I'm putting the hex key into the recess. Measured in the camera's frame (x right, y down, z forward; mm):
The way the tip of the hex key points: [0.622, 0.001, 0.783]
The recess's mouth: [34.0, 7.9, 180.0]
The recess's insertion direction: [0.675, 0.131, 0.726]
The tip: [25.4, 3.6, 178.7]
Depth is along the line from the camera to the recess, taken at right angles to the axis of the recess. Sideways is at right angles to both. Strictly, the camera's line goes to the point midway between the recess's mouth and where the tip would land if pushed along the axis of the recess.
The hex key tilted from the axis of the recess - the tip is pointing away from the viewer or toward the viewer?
Away
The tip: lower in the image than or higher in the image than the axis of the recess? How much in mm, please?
Higher, 3 mm
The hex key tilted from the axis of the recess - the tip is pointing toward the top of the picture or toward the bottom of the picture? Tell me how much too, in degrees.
Up, 7 degrees
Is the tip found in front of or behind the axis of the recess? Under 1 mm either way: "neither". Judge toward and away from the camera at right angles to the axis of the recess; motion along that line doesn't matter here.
Behind
